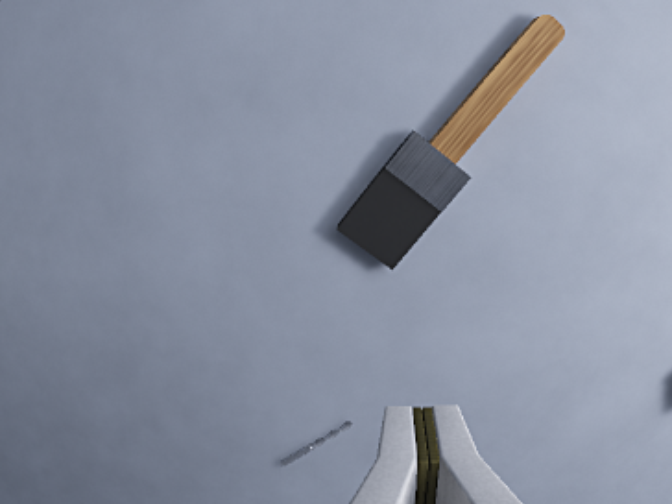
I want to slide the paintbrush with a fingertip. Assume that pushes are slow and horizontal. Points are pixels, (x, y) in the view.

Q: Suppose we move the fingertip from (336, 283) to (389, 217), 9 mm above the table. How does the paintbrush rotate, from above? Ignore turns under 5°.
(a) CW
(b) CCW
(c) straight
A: c
